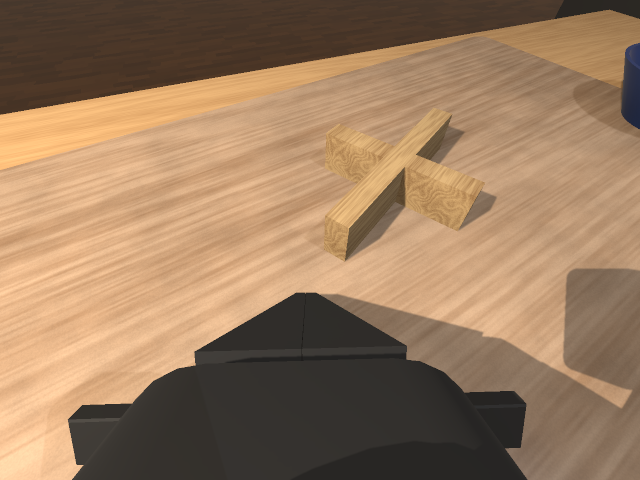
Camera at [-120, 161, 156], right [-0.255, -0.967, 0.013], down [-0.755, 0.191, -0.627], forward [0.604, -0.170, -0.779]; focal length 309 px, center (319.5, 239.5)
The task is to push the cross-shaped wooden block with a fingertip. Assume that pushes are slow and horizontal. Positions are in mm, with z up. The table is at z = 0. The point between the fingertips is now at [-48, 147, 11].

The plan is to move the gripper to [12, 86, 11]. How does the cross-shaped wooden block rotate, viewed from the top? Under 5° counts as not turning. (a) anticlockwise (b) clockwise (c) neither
c
